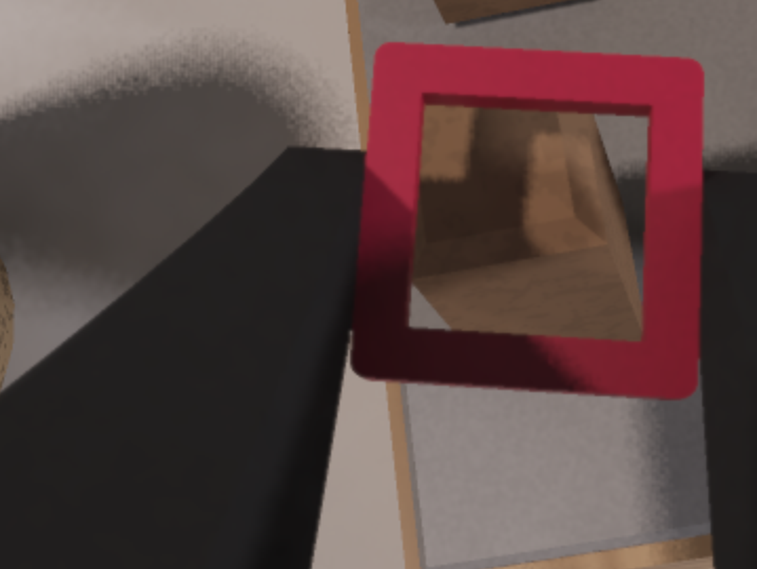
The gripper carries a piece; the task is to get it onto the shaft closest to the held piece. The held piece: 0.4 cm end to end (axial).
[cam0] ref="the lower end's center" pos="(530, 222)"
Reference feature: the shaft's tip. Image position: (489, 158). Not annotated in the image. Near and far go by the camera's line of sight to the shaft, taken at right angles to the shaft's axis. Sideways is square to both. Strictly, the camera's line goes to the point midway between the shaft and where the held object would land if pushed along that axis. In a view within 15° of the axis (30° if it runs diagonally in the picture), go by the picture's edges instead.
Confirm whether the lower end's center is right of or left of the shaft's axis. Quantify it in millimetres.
0 mm
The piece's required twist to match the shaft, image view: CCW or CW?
CCW
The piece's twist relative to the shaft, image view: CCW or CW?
CW
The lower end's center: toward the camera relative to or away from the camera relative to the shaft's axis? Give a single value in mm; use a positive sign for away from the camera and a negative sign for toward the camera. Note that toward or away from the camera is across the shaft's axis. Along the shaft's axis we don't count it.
-9
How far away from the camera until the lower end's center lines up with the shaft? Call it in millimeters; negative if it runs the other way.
9
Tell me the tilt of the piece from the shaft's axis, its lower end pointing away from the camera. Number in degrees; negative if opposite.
11
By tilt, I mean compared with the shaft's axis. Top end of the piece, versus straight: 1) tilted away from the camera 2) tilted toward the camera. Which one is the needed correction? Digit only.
1
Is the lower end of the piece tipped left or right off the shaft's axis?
left
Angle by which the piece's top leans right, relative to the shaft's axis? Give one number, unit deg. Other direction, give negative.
4
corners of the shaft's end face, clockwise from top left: (408, 104), (551, 76), (574, 216), (425, 243)
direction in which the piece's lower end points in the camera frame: [0.04, 0.29, 0.95]
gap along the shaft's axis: 9 mm
